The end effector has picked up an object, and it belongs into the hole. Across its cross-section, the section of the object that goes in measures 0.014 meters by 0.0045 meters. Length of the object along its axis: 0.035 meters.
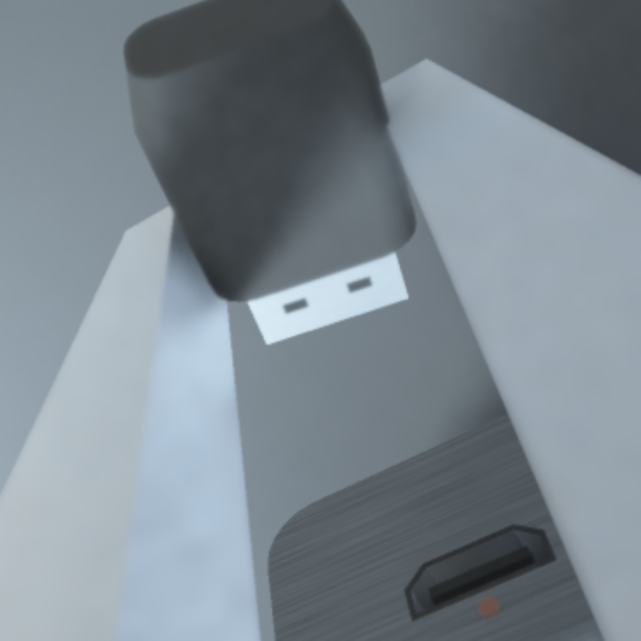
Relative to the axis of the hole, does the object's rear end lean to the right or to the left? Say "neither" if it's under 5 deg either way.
Right
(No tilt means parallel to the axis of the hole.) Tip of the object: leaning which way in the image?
Left
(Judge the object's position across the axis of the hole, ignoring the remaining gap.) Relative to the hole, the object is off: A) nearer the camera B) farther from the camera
B
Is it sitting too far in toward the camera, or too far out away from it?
Too far out away from it
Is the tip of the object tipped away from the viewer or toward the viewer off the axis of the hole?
Away
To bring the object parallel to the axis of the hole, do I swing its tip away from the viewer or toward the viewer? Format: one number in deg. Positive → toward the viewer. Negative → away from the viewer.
19
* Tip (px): x=332, y=305
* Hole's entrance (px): x=475, y=567
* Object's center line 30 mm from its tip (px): x=243, y=69
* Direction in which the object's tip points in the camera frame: [0.31, 0.68, 0.66]
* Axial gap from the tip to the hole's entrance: 32.2 mm
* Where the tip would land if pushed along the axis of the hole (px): x=470, y=522
